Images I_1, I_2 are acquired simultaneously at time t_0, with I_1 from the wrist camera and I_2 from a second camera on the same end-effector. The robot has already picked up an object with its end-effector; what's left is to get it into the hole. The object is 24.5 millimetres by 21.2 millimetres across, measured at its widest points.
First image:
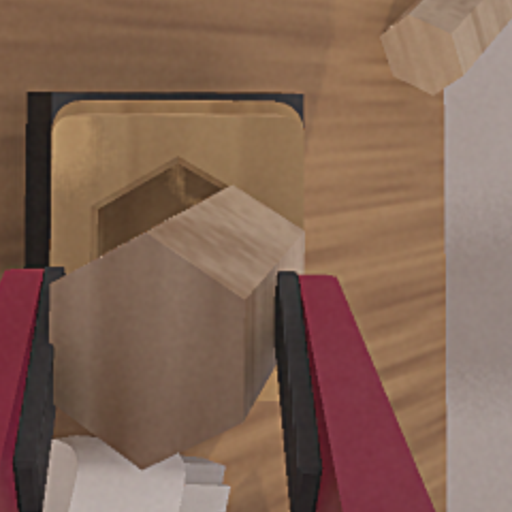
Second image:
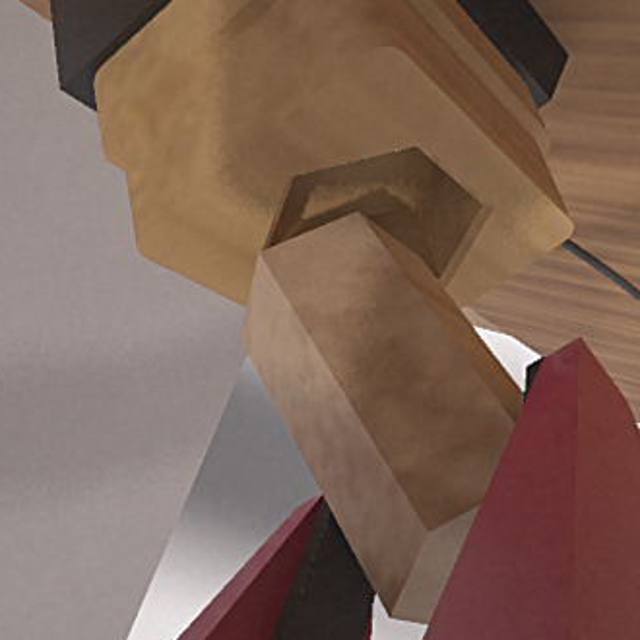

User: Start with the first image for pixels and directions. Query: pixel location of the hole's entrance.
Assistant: (177, 257)
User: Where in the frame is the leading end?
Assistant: (231, 269)
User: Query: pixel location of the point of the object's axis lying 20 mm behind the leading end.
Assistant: (197, 300)
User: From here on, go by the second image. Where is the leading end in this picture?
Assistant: (332, 297)
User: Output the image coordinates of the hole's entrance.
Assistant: (376, 238)
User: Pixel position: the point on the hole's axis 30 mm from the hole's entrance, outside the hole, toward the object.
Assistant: (440, 443)
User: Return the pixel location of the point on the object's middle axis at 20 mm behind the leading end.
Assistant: (402, 403)
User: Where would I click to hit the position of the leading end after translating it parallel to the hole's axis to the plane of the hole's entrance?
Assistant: (325, 269)
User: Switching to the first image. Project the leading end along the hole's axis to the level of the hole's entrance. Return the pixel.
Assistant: (229, 263)
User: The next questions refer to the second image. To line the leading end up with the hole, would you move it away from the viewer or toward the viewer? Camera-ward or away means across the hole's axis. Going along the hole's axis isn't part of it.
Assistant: Toward
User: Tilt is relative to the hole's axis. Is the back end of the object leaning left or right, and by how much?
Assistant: Right, 13°
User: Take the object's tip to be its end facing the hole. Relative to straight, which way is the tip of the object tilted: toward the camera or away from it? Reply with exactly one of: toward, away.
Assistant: away
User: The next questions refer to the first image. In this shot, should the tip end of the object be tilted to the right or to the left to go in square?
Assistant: It should be tilted to the left.
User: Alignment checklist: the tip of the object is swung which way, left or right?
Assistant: right
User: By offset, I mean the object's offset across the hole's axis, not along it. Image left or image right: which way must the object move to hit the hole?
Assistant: Image left
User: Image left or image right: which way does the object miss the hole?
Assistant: Image right
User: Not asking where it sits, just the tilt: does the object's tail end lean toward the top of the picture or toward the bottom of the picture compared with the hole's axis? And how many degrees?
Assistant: 1° down
